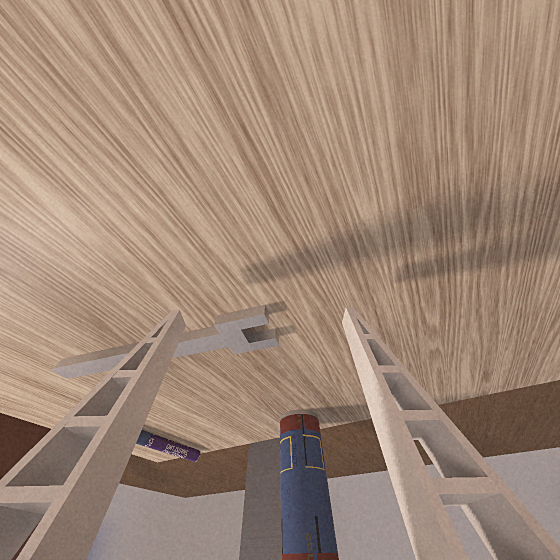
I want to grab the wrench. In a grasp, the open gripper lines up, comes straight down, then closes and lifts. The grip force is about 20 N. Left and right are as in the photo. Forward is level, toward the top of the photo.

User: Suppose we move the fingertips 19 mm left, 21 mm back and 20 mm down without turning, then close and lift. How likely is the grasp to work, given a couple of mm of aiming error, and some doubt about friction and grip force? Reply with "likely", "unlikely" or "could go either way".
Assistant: could go either way

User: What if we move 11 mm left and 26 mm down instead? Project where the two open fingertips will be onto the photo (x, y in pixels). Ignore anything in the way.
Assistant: [181, 291] and [319, 289]

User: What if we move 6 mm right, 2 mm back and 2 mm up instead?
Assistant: [193, 322] and [354, 319]

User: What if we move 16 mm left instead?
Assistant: [157, 318] and [318, 315]
